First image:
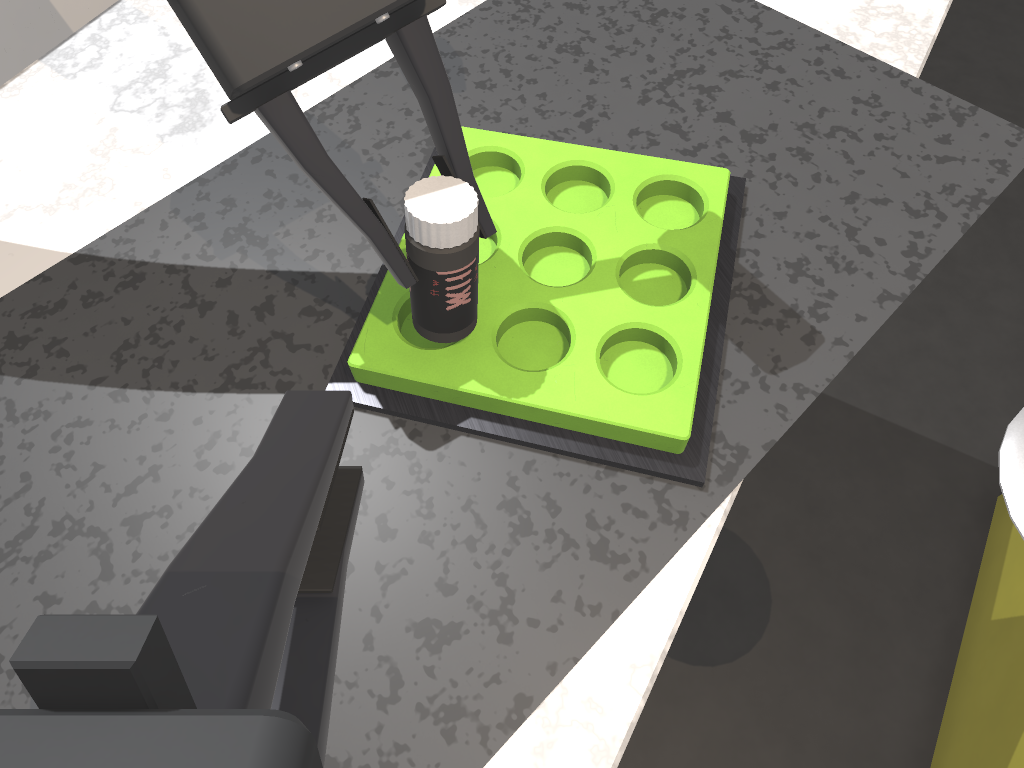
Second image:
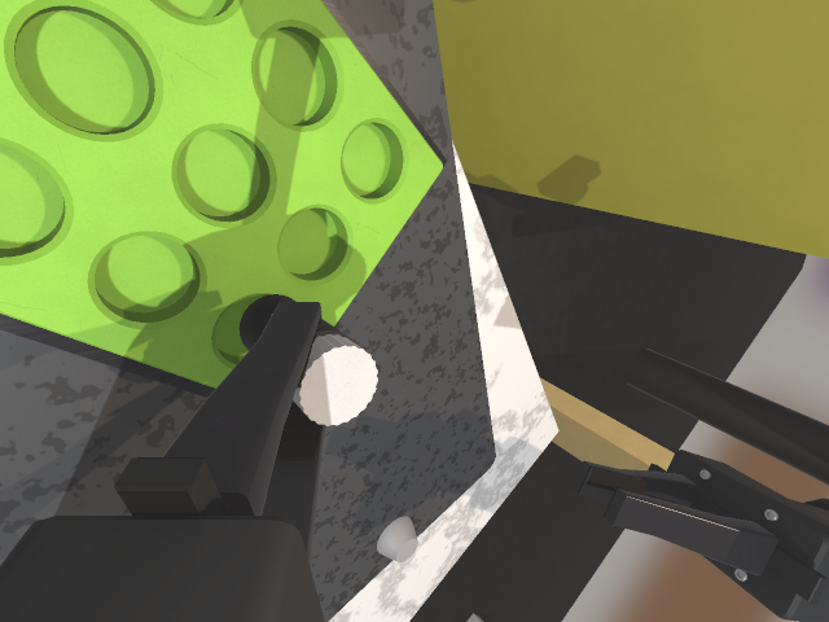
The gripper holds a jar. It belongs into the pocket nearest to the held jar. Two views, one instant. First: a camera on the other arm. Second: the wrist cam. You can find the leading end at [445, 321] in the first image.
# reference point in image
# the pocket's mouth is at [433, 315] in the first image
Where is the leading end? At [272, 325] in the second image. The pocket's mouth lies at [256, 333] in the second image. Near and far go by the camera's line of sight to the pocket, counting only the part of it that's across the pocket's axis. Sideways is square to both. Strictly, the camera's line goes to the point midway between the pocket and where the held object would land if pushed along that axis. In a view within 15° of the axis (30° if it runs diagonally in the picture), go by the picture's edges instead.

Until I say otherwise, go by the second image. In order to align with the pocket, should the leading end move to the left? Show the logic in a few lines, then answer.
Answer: Leading end at [272, 325], pocket at [256, 333]
Gap along the axis ≈ 1.8 mm
Pushed straight in, it lands at [270, 323]
Its miss has a component of 17.0 px to the right
Scale that way ≈ 2.34 px/mm
Offset = 17.0 / 2.34 = 7.3 mm
Final answer: yes
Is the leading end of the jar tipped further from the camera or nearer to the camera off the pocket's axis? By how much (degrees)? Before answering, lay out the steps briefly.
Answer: If it were straight, the jar would be seen about 32° from end-on
It's seen about 25° from end-on
Its back end leans 32 - 25 = 7° nearer to the camera, so its leading end points further from the camera
Final answer: further, 7°
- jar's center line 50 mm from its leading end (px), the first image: [442, 237]
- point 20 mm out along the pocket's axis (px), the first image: [427, 288]
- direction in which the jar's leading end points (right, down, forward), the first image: [-0.04, 0.60, 0.80]
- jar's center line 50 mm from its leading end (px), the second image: [317, 365]
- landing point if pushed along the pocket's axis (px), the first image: [445, 323]
